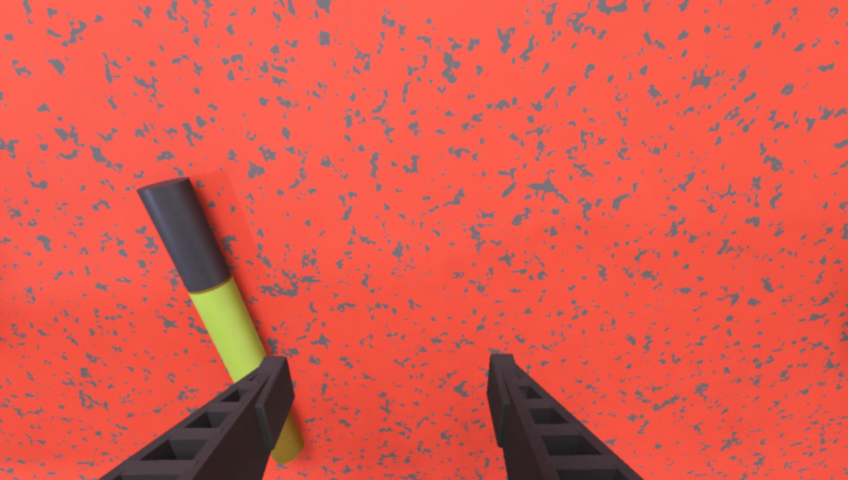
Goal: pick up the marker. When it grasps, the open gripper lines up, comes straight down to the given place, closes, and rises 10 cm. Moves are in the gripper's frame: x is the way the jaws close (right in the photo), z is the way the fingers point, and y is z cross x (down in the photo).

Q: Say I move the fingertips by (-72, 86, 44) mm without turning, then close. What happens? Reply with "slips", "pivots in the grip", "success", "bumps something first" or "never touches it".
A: success

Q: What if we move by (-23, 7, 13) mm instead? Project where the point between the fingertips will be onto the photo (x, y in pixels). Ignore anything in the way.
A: (324, 363)

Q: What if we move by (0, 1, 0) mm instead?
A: (390, 378)

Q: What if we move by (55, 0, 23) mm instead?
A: (549, 325)

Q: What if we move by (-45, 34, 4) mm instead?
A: (263, 444)

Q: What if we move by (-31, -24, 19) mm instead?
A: (293, 274)

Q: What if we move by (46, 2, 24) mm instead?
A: (523, 328)

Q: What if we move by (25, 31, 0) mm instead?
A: (470, 446)
